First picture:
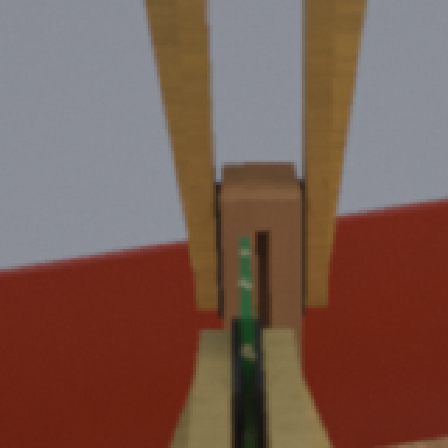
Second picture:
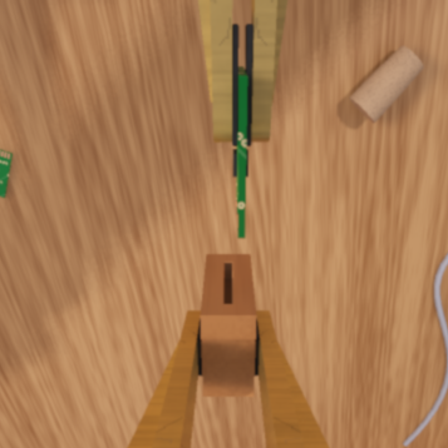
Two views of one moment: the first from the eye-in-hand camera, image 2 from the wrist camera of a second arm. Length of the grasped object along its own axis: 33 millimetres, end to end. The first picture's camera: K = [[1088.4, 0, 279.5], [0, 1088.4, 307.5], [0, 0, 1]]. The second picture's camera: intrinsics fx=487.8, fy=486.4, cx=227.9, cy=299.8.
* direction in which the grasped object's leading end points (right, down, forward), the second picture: [0.00, 0.87, 0.49]

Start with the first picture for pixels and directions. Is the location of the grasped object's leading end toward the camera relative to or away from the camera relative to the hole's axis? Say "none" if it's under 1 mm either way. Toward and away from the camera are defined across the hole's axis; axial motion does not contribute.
toward
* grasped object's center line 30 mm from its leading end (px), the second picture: (241, 84)

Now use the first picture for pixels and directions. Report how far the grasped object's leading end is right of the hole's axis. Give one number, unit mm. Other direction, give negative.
-2.8

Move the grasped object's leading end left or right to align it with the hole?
right
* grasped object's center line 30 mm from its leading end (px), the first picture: (248, 399)
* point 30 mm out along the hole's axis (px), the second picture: (228, 169)
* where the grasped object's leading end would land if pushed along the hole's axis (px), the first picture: (245, 270)
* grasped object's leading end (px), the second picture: (240, 219)
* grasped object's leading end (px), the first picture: (246, 312)
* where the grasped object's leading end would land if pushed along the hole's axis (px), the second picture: (239, 290)
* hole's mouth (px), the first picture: (263, 301)

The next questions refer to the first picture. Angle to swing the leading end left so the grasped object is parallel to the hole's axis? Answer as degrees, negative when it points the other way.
0

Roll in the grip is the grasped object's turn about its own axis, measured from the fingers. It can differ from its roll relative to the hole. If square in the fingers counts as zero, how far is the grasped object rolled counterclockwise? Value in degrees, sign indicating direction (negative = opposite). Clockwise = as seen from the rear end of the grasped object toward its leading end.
0
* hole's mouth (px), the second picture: (228, 281)

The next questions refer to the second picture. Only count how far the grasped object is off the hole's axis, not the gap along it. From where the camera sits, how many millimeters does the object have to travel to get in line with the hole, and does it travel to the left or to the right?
2.9 mm, to the left
